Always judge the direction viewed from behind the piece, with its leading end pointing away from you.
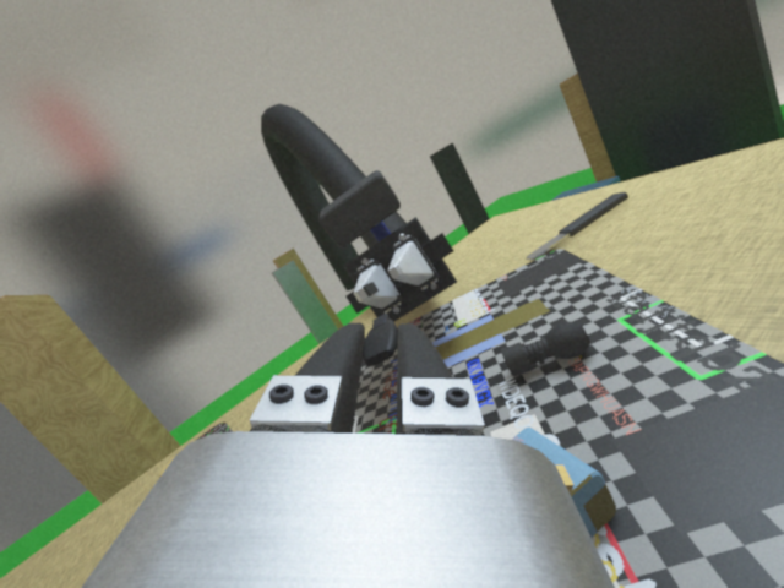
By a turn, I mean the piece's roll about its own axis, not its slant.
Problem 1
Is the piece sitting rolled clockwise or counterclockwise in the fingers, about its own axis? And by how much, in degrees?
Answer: 30 degrees counterclockwise
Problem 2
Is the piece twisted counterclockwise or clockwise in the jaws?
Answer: counterclockwise
